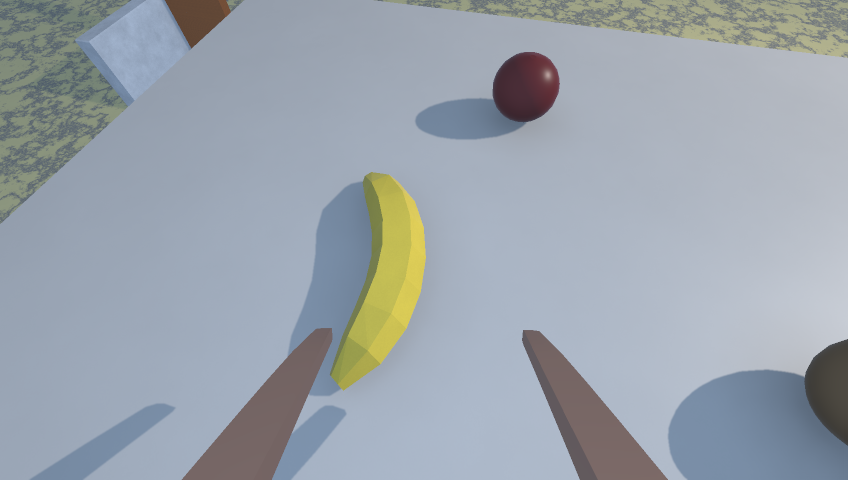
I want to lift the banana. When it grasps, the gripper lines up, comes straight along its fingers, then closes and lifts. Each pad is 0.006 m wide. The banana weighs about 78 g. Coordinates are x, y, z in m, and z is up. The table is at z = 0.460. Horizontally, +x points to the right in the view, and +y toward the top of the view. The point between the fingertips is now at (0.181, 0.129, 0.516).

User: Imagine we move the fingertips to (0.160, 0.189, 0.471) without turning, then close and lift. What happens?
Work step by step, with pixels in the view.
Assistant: Open fingertips: (327, 261) and (457, 262)
Their height above the table: 0.011 m
Way in: clear.
The fingers overlap it by 0.031 m from their tips.
Width at the pads: 0.034 m
Once gripped, the pads press on it about 10° from head-on.
Weight: about 78 g
Center of mass: (388, 257)
The pads can hold that.
Answer: It's held firmly, and lifts cleanly.

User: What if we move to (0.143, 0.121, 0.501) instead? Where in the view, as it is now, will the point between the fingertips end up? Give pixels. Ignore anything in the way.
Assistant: (341, 362)

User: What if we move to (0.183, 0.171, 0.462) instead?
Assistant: (430, 295)
